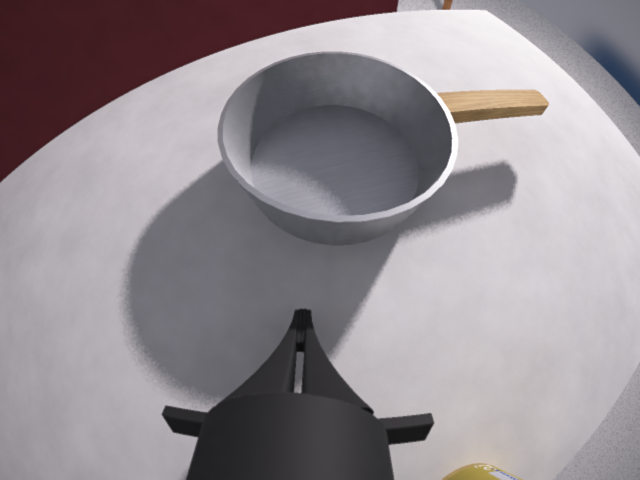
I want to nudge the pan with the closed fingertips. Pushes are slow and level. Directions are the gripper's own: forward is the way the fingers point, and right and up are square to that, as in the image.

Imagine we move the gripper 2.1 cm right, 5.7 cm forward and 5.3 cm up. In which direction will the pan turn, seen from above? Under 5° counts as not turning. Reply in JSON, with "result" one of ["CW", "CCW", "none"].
{"result": "none"}
